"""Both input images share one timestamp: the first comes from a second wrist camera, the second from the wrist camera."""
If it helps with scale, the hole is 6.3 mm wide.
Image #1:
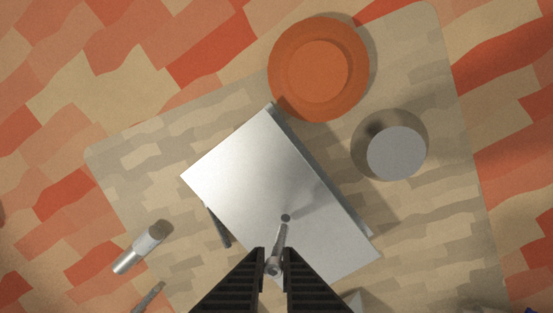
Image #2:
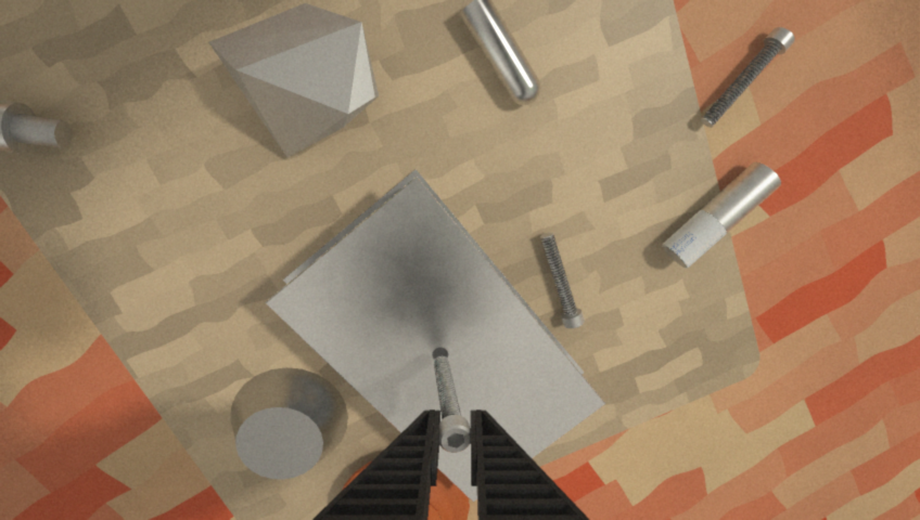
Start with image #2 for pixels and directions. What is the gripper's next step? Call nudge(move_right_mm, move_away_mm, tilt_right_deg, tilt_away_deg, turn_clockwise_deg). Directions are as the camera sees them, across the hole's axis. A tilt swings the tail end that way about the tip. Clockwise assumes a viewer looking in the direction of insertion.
nudge(-0.1, 1.2, -1, -2, 0)
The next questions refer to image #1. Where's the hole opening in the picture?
(285, 218)
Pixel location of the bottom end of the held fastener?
(284, 227)
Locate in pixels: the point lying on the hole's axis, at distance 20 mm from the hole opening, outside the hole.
(282, 235)
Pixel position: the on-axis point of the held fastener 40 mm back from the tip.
(273, 267)
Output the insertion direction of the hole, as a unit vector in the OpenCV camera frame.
[0.11, -0.29, 0.95]
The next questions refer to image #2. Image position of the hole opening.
(440, 354)
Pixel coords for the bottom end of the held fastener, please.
(441, 362)
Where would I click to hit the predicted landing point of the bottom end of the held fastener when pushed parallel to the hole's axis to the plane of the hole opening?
(440, 351)
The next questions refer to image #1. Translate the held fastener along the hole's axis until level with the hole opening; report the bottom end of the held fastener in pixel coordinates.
(285, 219)
